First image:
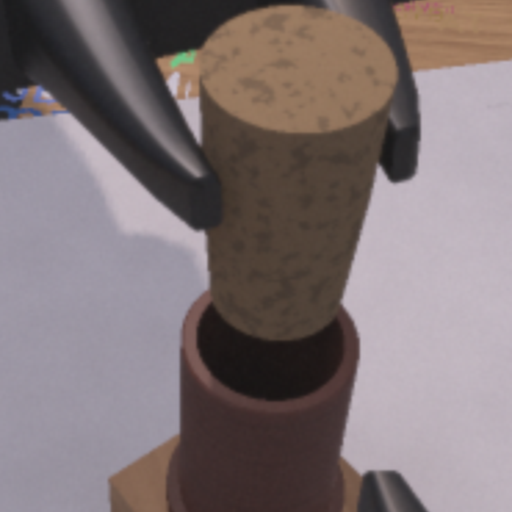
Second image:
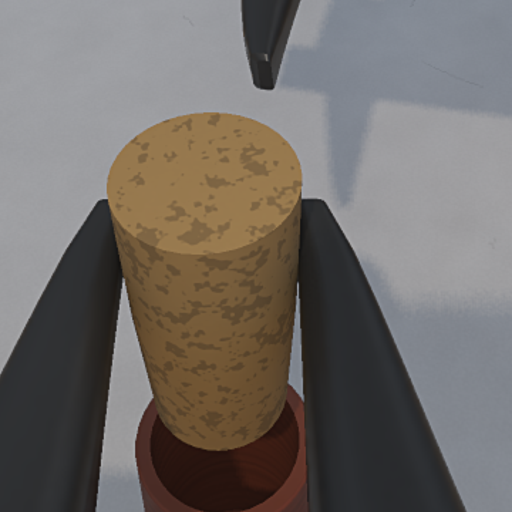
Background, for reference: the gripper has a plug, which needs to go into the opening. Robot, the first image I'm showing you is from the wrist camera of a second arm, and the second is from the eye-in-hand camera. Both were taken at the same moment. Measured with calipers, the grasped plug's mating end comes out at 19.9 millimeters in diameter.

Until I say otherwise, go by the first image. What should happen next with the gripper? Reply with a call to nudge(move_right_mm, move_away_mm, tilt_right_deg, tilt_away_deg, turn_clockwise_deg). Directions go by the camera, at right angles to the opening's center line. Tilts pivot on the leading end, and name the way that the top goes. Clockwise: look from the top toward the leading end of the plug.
nudge(-0.1, 0.1, 0, 0, 0)
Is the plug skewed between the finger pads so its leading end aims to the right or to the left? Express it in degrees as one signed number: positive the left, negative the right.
1
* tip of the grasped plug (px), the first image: (275, 287)
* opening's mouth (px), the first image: (270, 338)
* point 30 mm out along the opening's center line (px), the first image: (285, 187)
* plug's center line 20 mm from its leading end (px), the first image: (286, 179)
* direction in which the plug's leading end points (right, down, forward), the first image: [0.04, 0.69, 0.72]
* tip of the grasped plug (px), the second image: (220, 386)
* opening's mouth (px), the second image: (224, 437)
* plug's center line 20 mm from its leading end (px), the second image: (212, 284)
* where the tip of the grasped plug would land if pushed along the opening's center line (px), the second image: (224, 437)
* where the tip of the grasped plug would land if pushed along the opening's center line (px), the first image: (270, 339)
